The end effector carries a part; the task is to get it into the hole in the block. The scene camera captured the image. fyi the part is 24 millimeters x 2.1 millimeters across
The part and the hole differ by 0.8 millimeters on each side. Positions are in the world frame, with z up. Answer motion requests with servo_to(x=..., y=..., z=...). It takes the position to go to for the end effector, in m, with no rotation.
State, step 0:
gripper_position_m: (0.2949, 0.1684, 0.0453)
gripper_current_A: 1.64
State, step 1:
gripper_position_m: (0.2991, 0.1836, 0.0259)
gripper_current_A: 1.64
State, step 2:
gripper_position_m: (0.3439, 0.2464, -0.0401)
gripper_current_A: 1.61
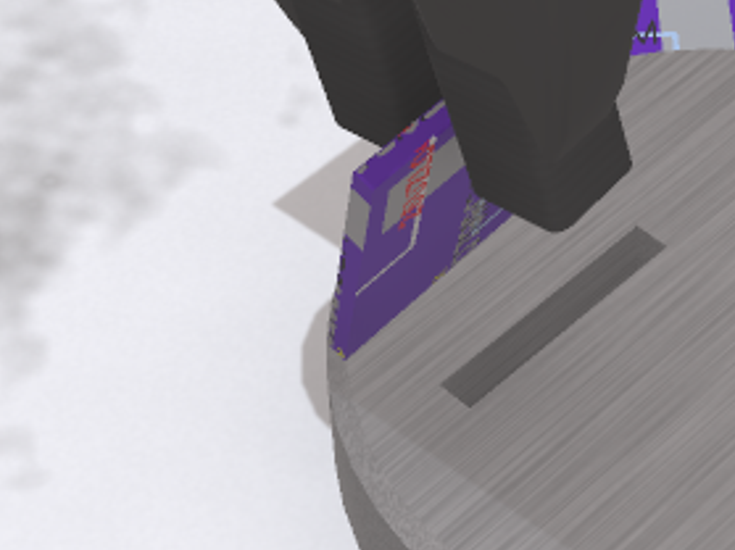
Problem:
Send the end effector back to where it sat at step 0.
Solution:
servo_to(x=0.2949, y=0.1684, z=0.0453)
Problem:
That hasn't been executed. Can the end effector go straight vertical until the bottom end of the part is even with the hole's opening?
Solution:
servo_to(x=0.3439, y=0.2464, z=-0.0509)
